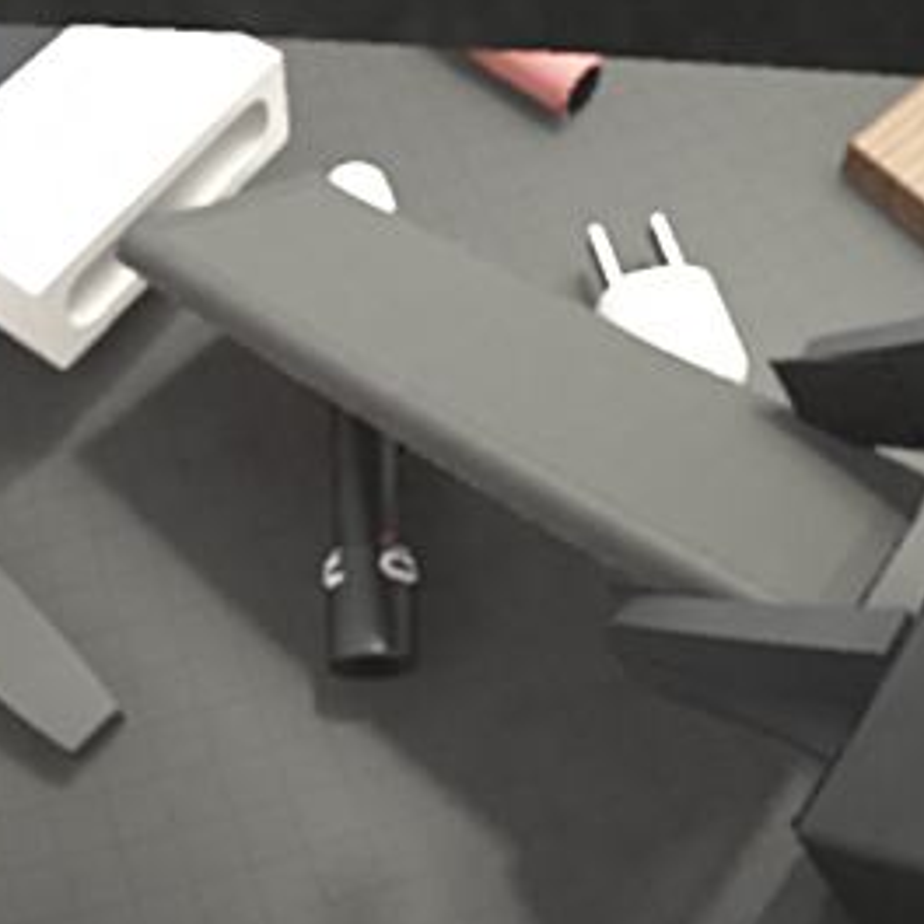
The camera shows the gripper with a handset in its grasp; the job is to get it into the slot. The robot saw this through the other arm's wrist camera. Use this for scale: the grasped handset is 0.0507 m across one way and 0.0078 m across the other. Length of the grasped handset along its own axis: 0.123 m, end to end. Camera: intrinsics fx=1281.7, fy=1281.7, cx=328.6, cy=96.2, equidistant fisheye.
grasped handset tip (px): (225, 215)
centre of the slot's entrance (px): (174, 207)
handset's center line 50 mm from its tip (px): (455, 344)
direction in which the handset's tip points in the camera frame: [-0.75, -0.35, 0.57]
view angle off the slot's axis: 61 degrees
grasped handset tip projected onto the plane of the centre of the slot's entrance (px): (187, 194)
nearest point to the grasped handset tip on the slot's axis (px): (212, 228)
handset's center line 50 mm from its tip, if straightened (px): (473, 348)
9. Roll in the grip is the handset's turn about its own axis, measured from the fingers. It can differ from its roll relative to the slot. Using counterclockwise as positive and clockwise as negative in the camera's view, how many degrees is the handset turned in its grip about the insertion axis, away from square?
-28°
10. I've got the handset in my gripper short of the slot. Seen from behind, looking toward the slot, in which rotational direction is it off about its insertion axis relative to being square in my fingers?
Clockwise
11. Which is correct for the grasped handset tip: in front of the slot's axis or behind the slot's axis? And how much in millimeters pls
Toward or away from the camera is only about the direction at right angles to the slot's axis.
behind, 1.9 mm
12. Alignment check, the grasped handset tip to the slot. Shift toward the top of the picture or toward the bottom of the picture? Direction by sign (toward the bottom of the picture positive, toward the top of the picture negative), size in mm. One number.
3.1
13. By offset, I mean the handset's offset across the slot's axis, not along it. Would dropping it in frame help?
Yes
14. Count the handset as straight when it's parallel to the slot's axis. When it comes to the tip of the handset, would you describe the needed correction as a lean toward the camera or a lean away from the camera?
Toward
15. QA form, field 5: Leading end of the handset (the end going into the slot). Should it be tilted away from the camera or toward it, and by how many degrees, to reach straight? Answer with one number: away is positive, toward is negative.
-9°
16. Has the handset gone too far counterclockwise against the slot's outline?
No
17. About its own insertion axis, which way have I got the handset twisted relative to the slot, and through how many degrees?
Clockwise, through 28 degrees.
